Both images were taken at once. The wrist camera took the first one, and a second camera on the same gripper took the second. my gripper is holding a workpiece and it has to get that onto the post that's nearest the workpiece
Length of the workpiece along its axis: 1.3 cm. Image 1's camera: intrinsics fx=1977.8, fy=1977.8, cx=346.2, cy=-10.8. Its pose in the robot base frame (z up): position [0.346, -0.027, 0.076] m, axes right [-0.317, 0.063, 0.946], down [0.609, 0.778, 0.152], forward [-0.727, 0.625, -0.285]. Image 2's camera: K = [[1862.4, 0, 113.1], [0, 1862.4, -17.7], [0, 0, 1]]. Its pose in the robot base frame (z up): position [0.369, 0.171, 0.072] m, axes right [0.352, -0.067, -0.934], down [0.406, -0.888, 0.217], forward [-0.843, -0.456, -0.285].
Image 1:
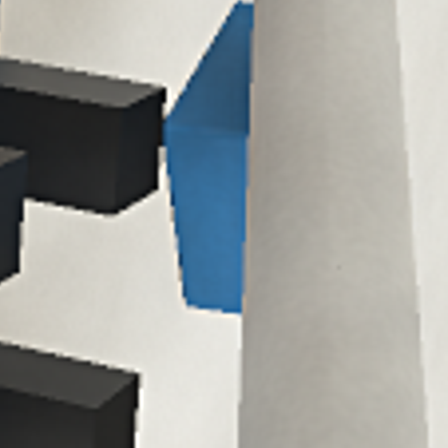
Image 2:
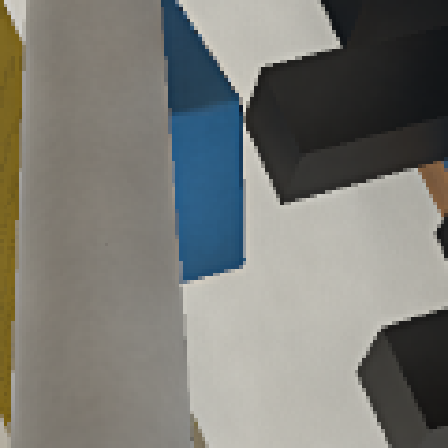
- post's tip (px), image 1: [140, 150]
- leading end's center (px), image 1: [210, 151]
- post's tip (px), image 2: [271, 136]
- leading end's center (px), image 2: [205, 123]
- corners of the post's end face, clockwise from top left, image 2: [261, 67], [301, 155], [281, 205], [242, 119]
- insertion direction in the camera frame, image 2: [0.93, -0.22, 0.29]
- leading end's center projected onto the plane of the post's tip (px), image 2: [258, 109]
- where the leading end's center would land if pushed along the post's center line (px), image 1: [155, 140]

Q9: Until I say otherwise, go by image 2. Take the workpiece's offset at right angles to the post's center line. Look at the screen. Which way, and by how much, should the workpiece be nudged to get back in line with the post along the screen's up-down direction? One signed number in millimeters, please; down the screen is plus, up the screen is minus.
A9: +2.6 mm

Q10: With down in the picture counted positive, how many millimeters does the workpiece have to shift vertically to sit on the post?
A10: 2.6 mm

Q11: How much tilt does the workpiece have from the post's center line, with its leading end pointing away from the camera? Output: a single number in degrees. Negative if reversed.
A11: -3

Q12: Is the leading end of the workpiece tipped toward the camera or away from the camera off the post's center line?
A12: toward

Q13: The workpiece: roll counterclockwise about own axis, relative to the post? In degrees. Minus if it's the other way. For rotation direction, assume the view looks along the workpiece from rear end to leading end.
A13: +23

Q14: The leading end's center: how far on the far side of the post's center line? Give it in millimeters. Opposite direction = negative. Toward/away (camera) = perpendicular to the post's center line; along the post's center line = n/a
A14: +1.5

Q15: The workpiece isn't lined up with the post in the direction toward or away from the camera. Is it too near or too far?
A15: Too far

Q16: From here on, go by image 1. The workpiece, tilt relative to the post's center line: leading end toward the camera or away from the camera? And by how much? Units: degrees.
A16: toward, 1 degree

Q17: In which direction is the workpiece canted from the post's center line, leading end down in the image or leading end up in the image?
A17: down
